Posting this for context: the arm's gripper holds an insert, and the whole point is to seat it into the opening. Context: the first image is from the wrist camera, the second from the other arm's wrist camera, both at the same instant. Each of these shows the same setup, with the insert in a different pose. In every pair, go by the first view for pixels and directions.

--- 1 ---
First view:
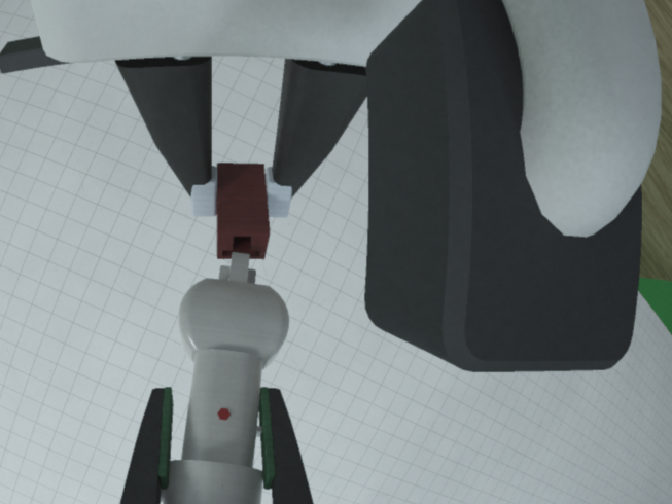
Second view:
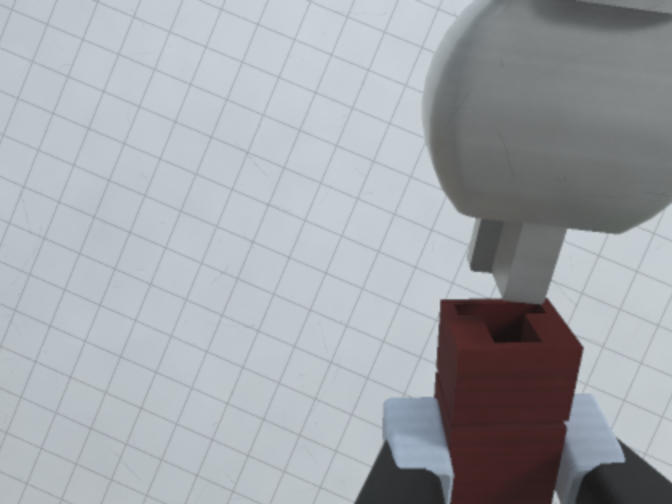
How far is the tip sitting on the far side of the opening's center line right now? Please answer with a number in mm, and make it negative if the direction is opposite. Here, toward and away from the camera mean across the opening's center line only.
+2

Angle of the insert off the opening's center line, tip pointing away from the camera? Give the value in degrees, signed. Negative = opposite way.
+4.4

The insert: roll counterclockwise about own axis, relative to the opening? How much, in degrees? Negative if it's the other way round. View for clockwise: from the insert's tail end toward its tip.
-2.1

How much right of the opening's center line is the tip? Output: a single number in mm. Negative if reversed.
-1

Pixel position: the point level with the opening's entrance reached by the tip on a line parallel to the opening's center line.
(238, 250)

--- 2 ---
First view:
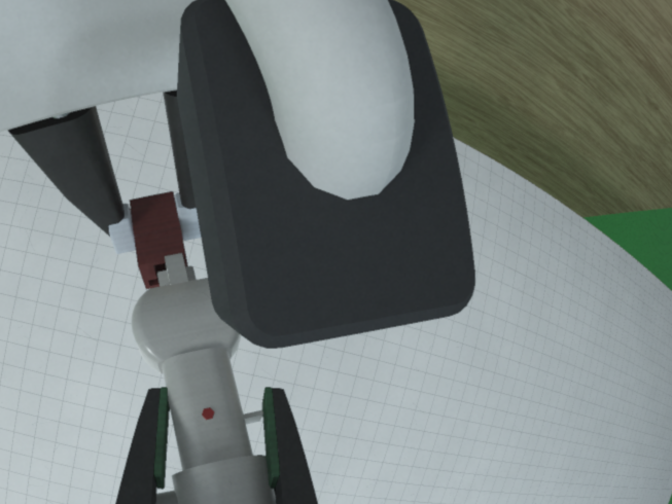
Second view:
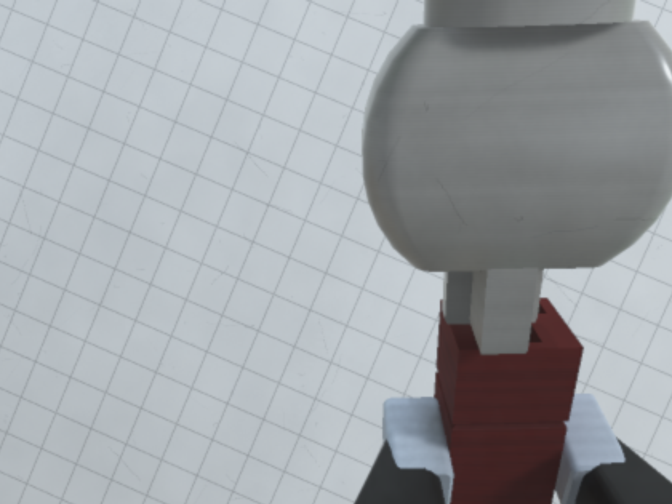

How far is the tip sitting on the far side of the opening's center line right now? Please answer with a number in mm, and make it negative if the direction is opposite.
-9

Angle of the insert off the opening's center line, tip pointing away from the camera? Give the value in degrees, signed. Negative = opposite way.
+0.2

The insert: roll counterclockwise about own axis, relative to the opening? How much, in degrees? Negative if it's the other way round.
-2.2

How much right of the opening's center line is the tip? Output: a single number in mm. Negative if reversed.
+4

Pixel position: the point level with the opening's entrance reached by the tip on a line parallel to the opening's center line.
(173, 258)

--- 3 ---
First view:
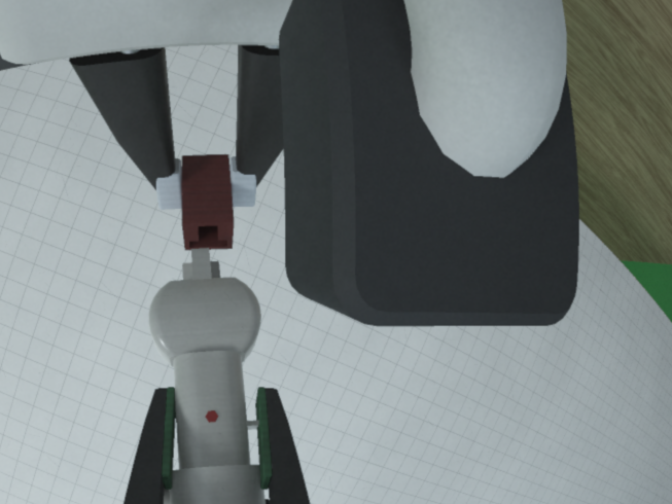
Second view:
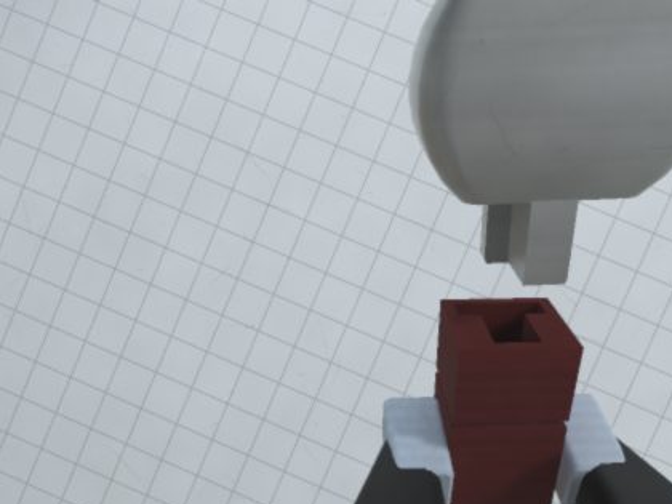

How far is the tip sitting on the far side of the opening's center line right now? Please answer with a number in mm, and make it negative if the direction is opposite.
+1

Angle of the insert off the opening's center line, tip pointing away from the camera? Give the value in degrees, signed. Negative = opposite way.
+0.1

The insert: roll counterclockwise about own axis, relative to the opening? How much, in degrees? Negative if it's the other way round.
-0.6

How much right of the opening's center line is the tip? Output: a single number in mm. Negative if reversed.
-3

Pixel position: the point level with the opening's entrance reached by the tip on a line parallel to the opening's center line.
(199, 238)

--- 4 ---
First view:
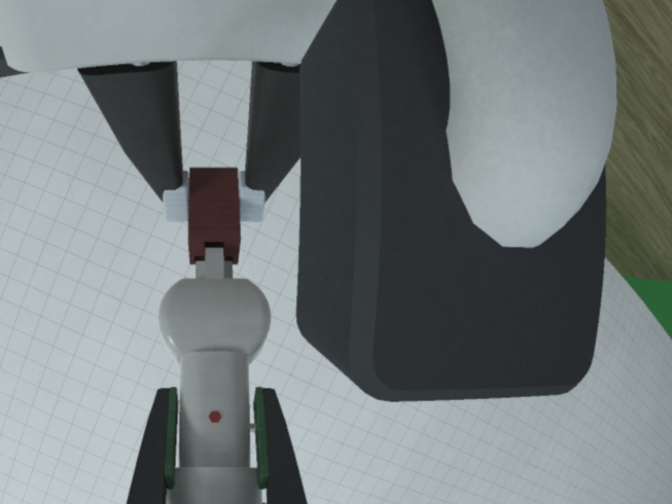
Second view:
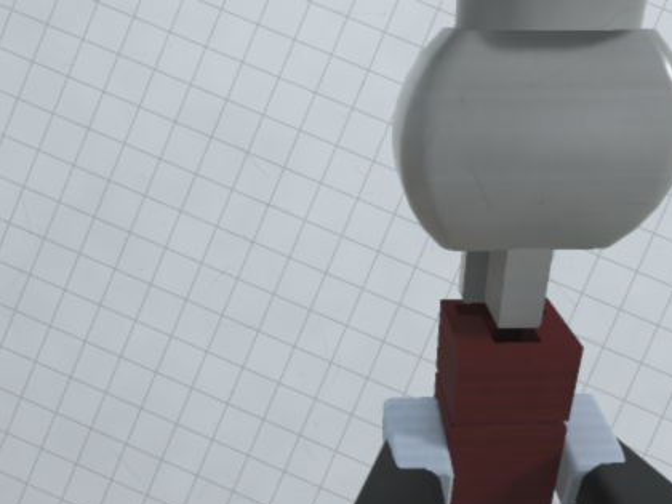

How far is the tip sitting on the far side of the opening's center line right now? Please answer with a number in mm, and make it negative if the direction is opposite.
0

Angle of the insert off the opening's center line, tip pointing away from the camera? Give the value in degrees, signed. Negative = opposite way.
0.0

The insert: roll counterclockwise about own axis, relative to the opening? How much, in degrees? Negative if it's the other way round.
0.0

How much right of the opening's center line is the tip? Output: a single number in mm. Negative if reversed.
0

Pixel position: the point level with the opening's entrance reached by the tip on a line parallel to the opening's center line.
(214, 252)

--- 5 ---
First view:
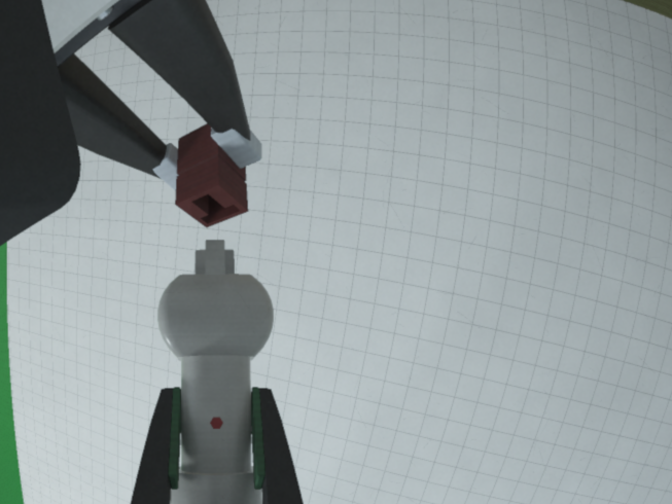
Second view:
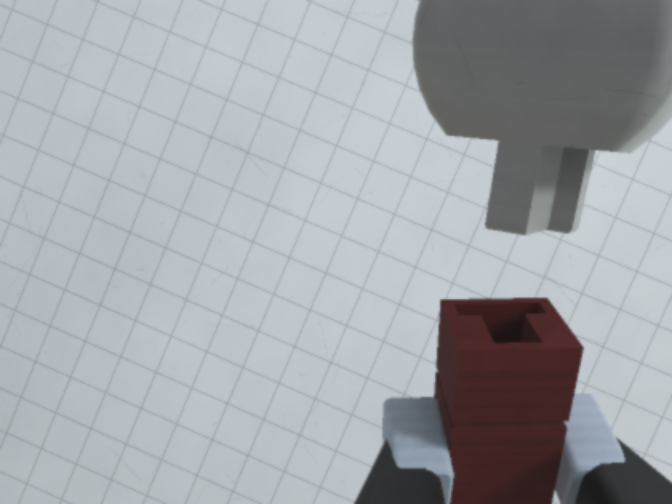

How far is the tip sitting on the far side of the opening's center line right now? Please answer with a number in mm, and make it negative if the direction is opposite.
+3

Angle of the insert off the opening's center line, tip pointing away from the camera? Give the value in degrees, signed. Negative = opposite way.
-10.2

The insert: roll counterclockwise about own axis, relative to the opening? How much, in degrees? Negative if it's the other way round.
-35.8

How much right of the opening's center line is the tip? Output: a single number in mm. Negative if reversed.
+1

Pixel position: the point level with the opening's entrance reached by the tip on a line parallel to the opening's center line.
(214, 213)

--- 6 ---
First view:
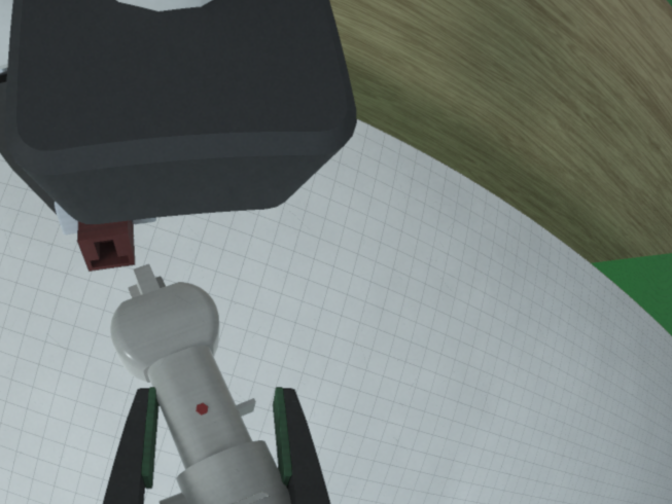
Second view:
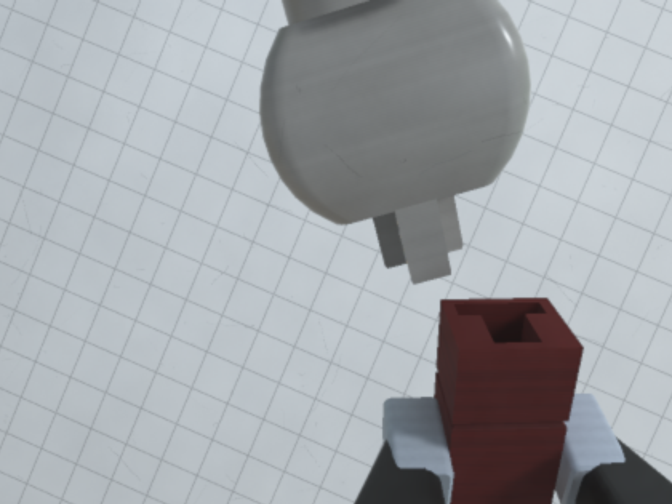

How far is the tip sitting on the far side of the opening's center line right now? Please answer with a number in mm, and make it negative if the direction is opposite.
+6

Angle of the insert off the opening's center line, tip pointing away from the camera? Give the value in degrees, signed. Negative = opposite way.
+2.2

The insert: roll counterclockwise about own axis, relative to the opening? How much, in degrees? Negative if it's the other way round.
0.0

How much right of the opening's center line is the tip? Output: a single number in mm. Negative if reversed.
+12

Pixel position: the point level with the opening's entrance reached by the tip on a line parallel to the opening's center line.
(142, 263)
